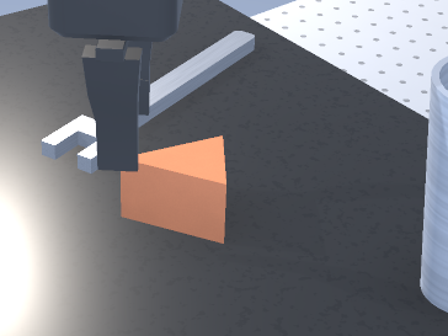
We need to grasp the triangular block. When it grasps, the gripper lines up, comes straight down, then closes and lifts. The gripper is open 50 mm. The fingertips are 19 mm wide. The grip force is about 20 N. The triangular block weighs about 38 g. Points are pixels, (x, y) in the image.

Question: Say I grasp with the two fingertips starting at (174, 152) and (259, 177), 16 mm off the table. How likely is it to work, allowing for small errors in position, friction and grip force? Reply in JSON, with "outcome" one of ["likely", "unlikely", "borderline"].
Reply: {"outcome": "borderline"}
